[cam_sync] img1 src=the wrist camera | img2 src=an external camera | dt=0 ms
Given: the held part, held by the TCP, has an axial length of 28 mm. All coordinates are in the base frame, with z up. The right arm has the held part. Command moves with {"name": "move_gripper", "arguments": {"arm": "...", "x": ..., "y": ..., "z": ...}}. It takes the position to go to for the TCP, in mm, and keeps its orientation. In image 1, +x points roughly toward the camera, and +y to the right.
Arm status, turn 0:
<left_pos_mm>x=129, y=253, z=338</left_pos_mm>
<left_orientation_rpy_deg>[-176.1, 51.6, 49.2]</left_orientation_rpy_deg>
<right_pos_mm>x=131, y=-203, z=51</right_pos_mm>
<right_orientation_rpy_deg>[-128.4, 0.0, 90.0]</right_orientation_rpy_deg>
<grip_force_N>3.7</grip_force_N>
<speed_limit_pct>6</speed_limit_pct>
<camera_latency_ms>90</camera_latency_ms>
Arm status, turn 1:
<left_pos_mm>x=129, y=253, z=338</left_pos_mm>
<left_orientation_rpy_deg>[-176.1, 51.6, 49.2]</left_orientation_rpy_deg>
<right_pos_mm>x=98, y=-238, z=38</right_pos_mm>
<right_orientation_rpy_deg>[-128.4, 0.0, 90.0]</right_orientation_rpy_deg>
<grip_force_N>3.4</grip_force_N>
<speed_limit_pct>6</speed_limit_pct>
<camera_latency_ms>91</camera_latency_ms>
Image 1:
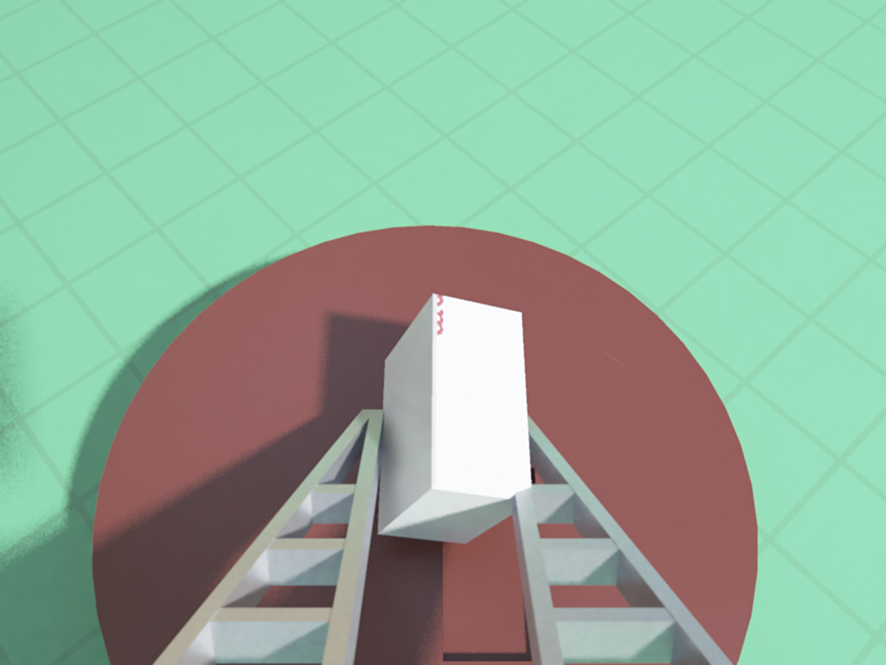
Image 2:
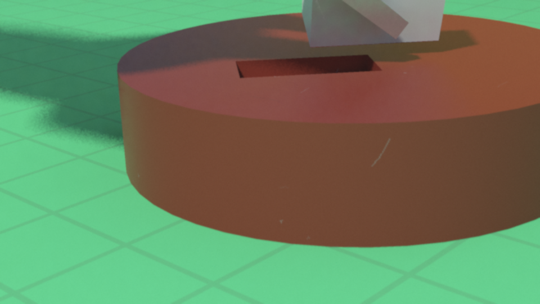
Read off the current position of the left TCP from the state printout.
x=129, y=253, z=338
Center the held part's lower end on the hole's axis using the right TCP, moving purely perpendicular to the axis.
{"name": "move_gripper", "arguments": {"arm": "right", "x": 118, "y": -225, "z": 38}}
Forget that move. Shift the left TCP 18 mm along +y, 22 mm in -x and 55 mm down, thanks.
{"name": "move_gripper", "arguments": {"arm": "left", "x": 107, "y": 271, "z": 283}}
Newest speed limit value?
6%
